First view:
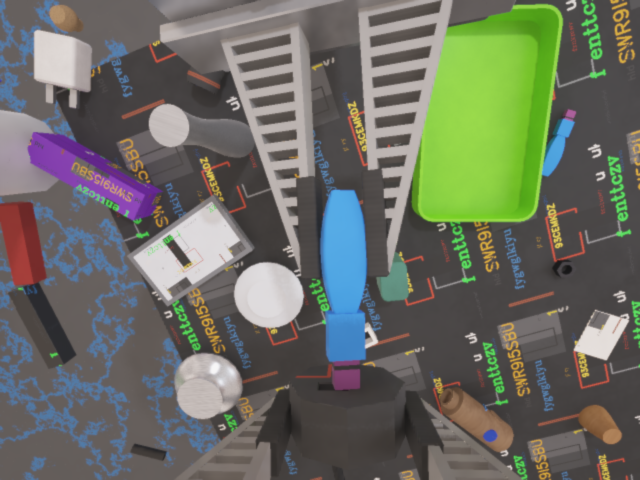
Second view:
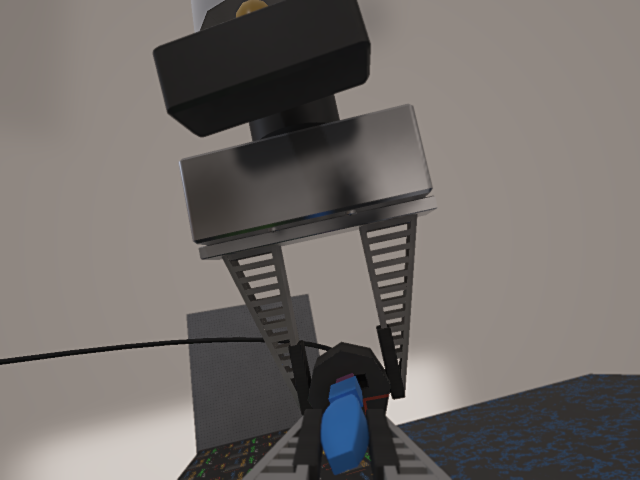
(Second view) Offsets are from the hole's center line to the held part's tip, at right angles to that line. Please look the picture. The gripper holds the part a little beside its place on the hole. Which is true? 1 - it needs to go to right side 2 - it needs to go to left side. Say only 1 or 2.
1

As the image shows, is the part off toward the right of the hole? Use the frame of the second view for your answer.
No

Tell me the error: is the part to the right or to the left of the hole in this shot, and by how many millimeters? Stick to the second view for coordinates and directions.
To the left, 4 millimeters

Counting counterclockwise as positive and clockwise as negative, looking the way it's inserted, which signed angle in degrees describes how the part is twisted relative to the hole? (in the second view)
11°

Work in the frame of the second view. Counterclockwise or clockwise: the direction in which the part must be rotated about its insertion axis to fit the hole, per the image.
clockwise

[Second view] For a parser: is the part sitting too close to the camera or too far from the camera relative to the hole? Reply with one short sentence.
It is too close to the camera.

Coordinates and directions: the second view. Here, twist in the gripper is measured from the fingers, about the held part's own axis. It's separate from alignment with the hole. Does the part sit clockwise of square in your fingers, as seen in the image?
No

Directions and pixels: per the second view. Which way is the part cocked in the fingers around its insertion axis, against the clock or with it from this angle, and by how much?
Against the clock, 21°
